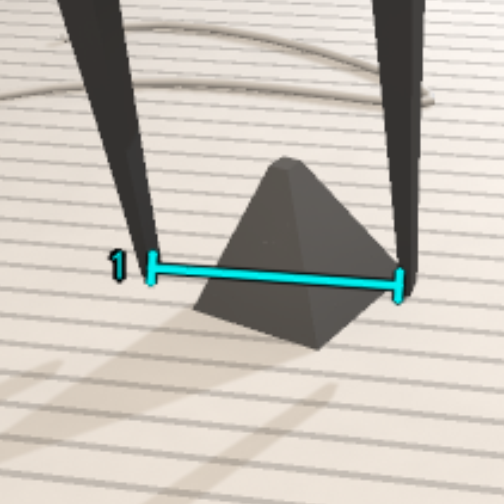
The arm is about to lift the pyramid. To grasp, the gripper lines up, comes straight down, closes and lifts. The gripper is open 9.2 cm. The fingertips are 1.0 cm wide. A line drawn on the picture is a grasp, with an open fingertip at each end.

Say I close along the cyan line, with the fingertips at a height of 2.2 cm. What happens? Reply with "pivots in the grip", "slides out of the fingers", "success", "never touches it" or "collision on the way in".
slides out of the fingers
